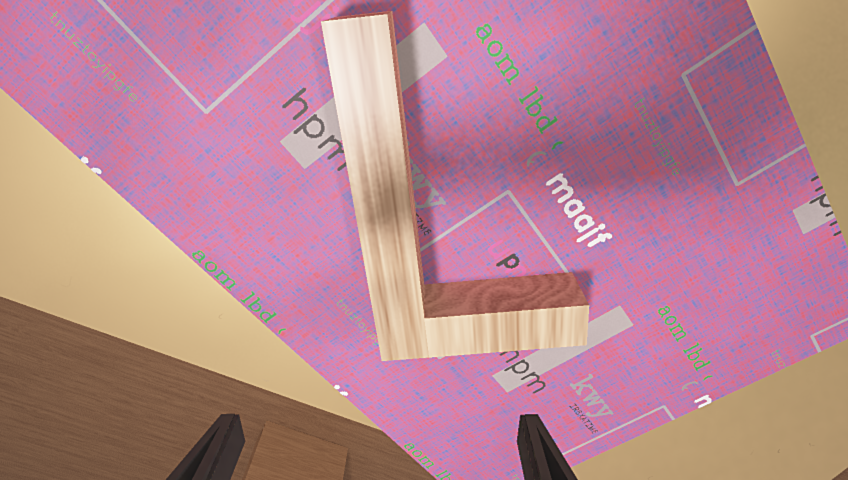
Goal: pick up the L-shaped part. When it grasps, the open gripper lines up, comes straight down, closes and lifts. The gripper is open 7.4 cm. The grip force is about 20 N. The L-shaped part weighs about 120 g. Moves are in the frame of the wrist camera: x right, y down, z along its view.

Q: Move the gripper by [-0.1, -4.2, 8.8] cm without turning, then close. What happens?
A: The fingers miss it, and close on air.
